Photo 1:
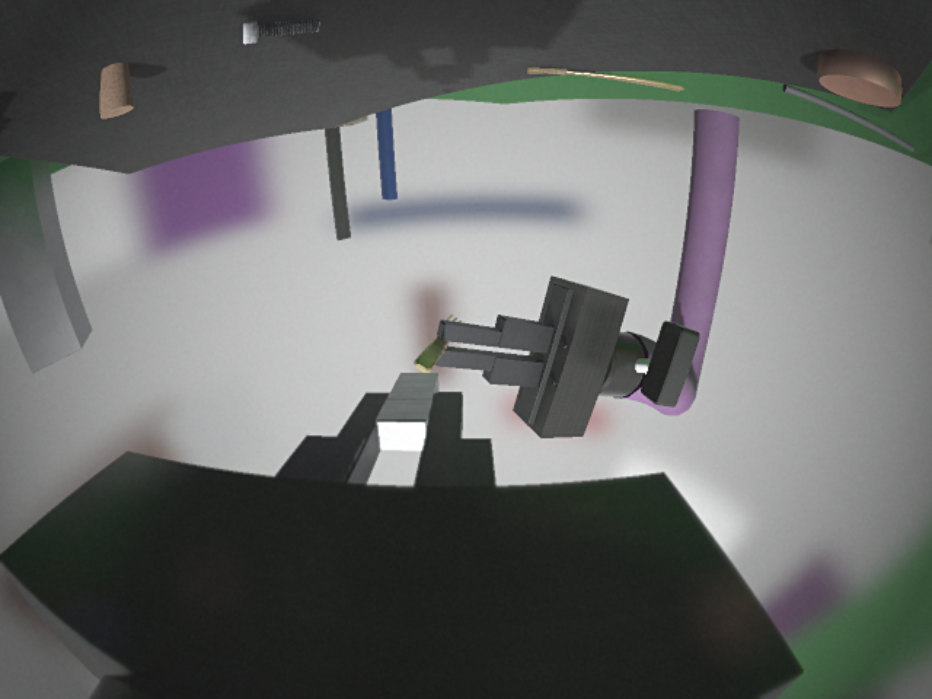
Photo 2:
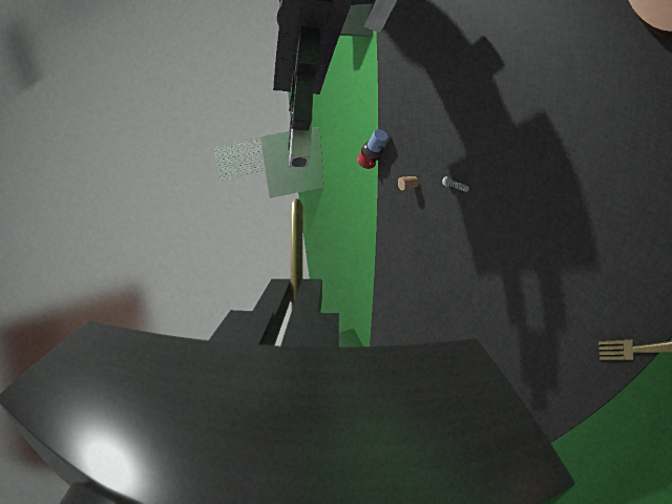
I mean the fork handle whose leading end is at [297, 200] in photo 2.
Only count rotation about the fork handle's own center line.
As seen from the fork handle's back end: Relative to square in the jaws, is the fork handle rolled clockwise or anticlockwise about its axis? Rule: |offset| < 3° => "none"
Anticlockwise
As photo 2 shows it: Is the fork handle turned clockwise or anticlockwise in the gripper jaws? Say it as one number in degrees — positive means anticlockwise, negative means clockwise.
19
